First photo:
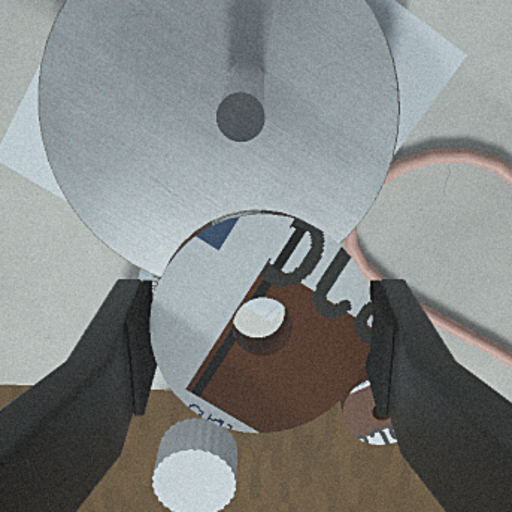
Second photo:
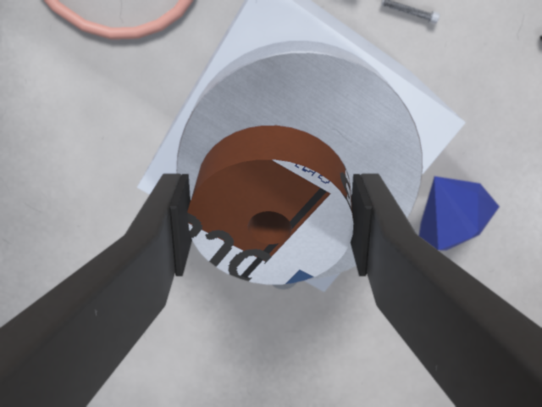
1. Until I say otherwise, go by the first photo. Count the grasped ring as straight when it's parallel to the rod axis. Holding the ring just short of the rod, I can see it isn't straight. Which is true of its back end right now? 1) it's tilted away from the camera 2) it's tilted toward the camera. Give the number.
2
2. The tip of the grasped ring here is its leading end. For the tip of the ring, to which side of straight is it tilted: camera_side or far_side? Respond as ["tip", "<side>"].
["tip", "far_side"]
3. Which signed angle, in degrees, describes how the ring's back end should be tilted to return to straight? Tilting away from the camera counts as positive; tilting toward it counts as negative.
+14°
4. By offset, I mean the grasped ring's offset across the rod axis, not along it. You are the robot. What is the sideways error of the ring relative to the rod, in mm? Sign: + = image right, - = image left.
+4.9 mm
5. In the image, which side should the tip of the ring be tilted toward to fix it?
Right
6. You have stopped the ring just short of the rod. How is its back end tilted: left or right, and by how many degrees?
Right, 3°
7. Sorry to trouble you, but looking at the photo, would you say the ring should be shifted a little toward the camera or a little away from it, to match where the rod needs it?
toward
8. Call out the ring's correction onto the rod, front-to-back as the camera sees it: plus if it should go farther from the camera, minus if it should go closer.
-33.3 mm
